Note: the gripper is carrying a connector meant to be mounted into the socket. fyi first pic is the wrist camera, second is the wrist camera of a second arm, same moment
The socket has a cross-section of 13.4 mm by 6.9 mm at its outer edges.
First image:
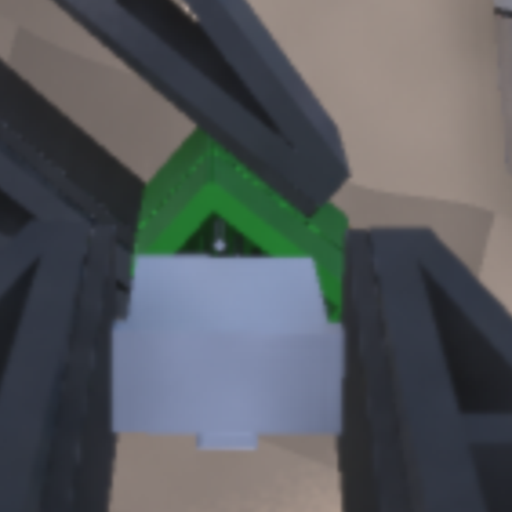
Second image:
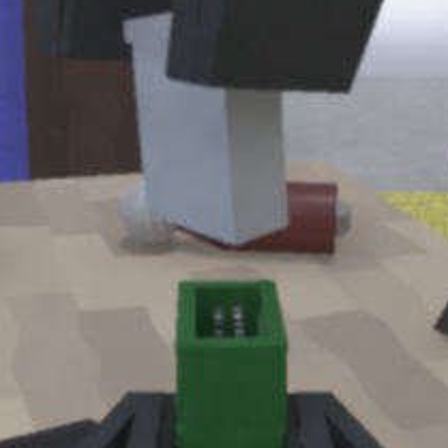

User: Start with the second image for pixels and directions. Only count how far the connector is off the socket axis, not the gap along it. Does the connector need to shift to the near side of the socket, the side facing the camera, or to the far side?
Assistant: far

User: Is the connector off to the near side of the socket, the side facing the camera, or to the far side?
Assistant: near

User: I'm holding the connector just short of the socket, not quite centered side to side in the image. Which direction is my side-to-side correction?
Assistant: Rightward.

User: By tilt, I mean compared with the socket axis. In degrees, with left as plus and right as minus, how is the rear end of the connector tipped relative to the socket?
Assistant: +4°

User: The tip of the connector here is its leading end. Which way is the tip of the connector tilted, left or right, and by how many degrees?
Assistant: Right, 4 degrees

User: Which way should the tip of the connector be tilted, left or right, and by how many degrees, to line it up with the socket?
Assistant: Left, 4 degrees

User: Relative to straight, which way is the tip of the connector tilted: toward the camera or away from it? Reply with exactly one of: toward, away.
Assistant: away

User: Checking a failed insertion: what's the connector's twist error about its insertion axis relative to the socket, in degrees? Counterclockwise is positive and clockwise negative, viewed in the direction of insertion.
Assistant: 39°

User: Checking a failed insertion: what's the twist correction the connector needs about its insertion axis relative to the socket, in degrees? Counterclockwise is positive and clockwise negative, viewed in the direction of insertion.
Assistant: -39°

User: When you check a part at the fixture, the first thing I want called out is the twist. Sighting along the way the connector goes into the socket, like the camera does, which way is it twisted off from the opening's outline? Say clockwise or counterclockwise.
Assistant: counterclockwise
